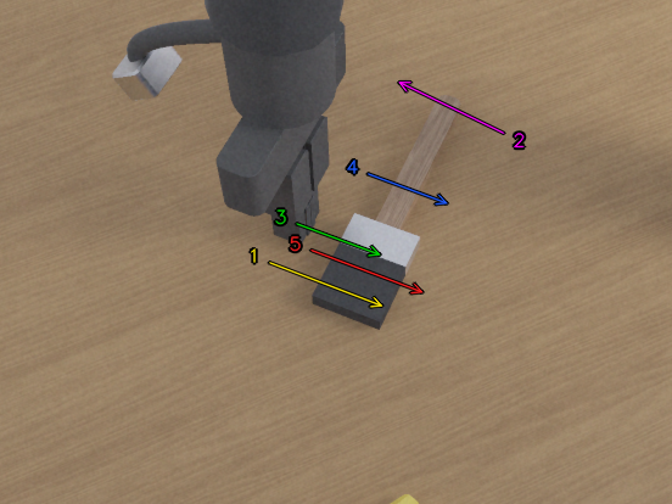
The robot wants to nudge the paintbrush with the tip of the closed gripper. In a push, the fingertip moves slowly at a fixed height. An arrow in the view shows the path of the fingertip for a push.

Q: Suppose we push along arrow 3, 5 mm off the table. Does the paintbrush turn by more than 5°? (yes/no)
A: yes
